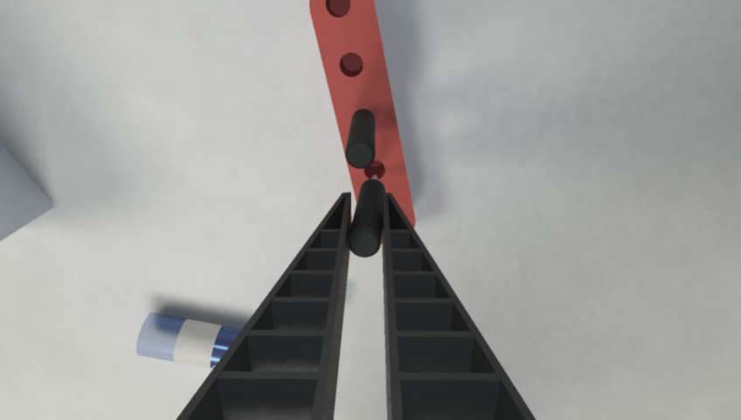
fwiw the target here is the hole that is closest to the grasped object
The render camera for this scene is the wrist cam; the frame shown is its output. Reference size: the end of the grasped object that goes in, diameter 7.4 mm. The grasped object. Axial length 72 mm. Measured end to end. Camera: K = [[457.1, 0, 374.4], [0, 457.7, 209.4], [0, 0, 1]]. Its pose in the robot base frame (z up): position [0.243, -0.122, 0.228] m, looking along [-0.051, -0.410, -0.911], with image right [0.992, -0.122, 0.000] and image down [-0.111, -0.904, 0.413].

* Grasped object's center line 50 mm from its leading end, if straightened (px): [375, 223]
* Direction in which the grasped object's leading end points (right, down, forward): [0.05, -0.37, 0.93]
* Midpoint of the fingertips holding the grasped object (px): [366, 213]
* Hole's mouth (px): [374, 170]
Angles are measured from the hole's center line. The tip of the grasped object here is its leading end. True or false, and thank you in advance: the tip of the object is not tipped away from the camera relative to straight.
False
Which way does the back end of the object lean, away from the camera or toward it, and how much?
Toward the camera, 3 degrees.
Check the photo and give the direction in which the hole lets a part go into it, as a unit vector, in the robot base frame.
[0.00, 0.00, -1.00]
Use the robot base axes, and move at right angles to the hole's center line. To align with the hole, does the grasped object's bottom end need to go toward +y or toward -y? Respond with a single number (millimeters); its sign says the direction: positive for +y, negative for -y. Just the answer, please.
1
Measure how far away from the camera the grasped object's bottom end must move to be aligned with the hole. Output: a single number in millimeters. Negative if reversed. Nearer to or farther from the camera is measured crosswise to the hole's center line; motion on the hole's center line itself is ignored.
-1
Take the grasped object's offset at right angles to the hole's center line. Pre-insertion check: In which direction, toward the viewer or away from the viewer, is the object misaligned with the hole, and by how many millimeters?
Away from the viewer, 1 mm
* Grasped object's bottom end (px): [375, 176]
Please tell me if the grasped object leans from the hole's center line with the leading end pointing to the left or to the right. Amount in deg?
Right, 3°
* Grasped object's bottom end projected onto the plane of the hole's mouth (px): [375, 172]
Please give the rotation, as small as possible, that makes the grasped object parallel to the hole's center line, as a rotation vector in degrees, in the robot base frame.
[3, 2, 0]
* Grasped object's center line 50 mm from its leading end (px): [368, 217]
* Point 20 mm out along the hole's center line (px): [374, 185]
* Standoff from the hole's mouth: 6 mm
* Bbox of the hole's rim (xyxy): [363, 159, 385, 180]
